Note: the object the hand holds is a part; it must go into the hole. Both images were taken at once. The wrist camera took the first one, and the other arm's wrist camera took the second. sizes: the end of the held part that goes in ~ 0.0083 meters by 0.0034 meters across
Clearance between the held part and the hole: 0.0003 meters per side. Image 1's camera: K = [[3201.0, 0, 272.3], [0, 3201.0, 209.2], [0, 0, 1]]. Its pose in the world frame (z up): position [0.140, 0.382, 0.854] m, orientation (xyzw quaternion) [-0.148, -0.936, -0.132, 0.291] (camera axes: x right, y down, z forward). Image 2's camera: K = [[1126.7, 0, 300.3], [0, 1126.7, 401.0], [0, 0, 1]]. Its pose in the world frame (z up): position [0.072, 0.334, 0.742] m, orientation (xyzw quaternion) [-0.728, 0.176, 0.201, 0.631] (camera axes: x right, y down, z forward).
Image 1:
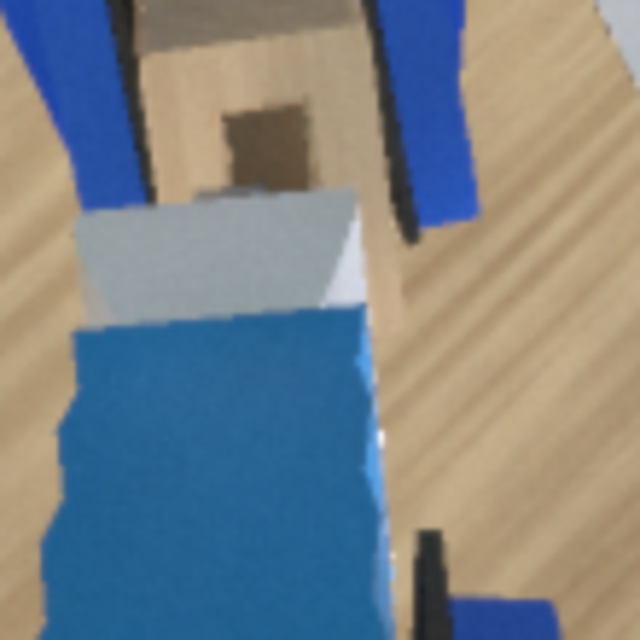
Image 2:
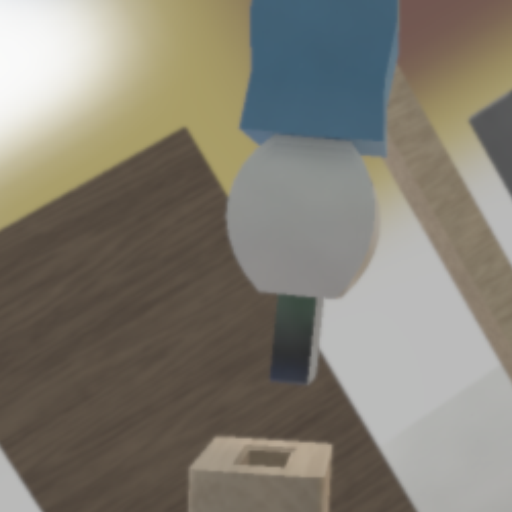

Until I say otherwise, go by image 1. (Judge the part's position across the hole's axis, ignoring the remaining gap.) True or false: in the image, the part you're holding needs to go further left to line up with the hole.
False

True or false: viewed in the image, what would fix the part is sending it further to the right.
True

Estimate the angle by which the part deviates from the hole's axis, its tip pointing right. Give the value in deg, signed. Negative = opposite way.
3

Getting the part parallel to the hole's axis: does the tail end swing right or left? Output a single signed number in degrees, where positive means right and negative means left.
3

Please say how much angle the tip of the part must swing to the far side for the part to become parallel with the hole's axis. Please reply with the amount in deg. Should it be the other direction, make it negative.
1

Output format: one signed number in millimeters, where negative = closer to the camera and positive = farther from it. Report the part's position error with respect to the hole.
0.8

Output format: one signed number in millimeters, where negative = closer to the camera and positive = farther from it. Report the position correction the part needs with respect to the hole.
-0.8
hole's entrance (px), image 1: [274, 196]
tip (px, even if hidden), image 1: [238, 265]
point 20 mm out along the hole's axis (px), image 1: [294, 345]
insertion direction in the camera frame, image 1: [-0.04, -0.33, 0.94]
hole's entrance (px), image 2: [265, 455]
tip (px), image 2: [293, 379]
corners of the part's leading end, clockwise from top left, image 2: [270, 381], [280, 373], [314, 377], [307, 385]
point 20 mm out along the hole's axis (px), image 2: [276, 234]
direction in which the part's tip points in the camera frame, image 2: [-0.10, 0.99, 0.12]
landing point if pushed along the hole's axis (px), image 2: [289, 455]
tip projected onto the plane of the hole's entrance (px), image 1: [233, 215]
